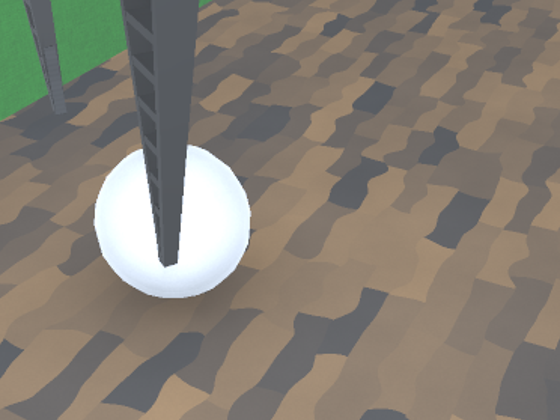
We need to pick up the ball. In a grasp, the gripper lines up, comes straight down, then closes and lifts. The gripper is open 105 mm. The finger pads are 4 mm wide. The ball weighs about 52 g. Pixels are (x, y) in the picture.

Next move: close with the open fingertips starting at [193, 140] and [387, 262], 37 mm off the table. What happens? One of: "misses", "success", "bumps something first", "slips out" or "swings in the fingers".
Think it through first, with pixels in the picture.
Way in: clear.
Between the pads: nothing. They close 3 mm to the side of it.
Answer: misses
